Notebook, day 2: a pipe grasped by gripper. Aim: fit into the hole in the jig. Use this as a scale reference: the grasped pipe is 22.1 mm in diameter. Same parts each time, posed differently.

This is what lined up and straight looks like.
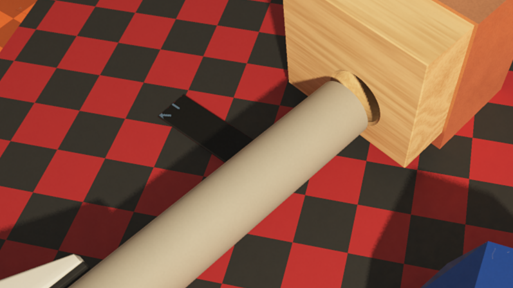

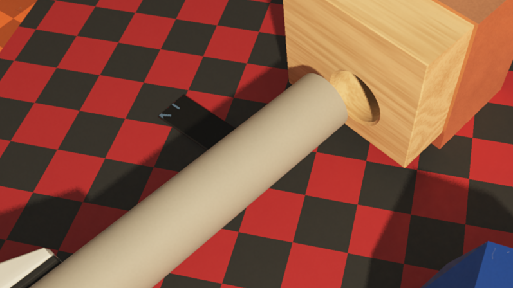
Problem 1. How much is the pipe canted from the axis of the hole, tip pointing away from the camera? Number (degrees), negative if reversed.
0

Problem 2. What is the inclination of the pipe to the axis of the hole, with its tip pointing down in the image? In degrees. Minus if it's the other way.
0

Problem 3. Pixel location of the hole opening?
(354,98)

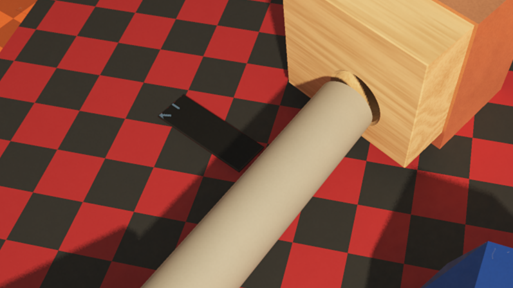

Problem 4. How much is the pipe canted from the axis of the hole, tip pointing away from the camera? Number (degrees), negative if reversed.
5

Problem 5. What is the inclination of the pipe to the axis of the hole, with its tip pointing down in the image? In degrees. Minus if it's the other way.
-8

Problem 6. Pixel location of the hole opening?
(354,98)

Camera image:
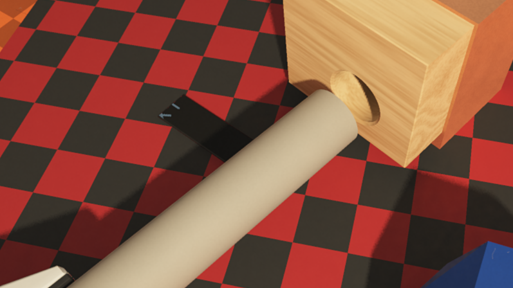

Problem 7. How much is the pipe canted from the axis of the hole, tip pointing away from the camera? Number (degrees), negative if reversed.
0

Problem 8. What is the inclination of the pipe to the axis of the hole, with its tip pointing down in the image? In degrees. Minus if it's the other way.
0

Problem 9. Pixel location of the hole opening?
(354,98)

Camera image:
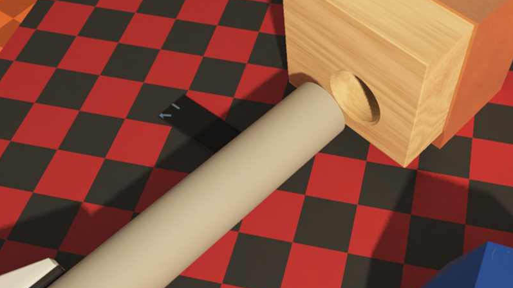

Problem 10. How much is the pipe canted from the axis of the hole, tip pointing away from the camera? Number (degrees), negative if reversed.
0

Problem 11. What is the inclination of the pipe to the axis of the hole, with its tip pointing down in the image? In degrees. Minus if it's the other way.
-1

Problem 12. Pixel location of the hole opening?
(354,98)

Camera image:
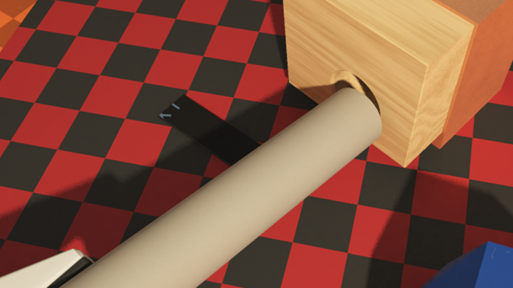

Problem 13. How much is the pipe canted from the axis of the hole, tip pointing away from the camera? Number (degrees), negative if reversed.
8

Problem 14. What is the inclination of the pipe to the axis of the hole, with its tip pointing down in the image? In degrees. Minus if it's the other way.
3

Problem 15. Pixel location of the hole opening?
(354,98)

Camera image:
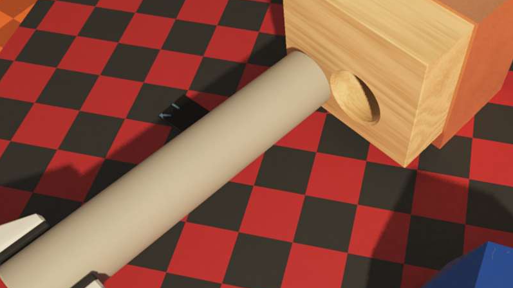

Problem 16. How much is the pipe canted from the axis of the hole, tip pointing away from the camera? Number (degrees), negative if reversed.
0

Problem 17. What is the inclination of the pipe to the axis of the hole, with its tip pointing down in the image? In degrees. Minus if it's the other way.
0

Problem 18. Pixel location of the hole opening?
(354,98)

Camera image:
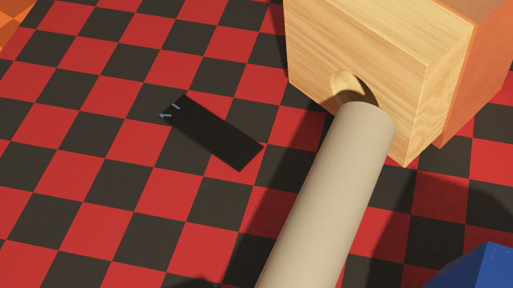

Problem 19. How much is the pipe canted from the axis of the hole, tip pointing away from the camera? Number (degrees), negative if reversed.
9

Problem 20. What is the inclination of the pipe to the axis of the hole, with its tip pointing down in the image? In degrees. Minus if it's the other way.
-20

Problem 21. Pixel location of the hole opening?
(354,98)
